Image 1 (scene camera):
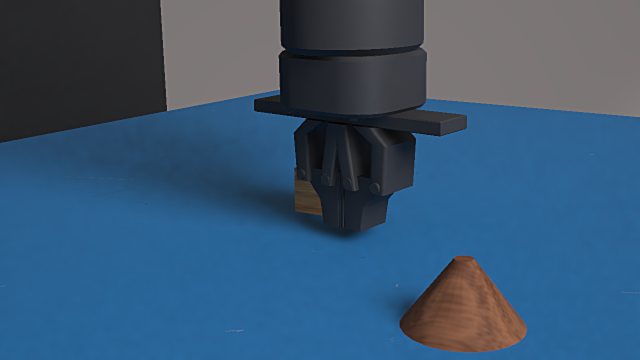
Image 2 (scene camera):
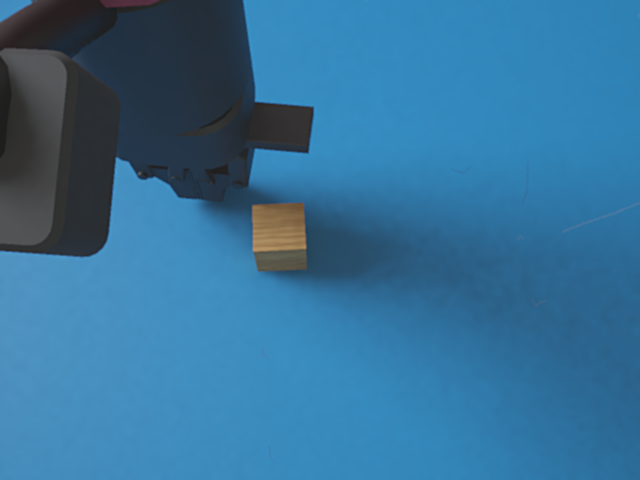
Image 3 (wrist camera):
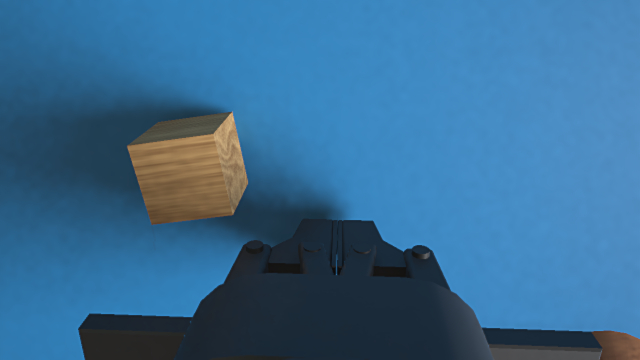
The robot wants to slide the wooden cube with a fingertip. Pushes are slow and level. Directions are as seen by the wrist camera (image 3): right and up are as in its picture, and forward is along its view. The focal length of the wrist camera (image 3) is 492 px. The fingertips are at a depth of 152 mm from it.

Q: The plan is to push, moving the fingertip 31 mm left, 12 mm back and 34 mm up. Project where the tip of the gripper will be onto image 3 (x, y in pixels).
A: [231, 133]

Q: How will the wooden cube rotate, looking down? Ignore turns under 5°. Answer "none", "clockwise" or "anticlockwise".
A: anticlockwise
